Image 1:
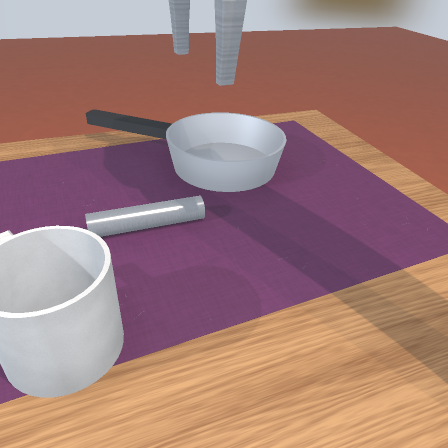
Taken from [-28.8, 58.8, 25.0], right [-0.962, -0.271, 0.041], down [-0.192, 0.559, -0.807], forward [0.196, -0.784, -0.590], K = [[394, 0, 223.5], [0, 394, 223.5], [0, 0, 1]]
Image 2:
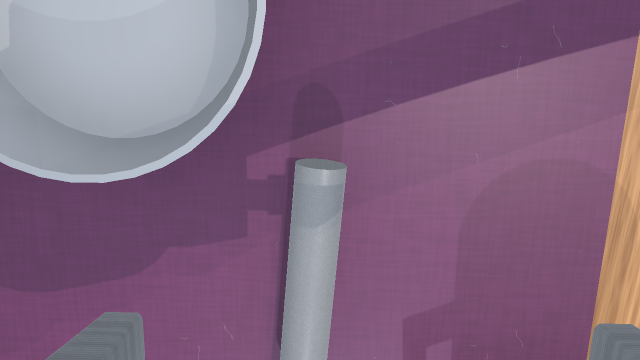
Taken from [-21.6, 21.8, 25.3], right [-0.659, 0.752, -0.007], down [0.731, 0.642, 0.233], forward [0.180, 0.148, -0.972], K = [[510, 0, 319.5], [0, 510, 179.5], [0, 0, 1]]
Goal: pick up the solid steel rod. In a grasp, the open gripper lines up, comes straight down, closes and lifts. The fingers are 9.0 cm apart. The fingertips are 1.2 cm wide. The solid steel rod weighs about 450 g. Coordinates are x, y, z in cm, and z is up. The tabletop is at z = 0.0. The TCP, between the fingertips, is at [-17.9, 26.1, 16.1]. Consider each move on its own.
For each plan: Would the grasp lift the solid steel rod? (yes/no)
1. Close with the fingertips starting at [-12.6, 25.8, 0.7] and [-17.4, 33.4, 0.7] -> yes
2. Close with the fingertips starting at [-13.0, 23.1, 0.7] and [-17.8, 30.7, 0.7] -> yes
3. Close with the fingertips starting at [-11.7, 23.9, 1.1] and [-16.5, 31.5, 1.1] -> yes
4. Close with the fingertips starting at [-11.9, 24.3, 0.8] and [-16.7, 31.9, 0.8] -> yes
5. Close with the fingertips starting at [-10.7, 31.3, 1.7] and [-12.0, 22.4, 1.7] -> no
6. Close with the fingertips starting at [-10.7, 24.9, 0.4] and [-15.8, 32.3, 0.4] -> yes
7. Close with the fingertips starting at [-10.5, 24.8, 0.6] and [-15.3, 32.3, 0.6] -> yes
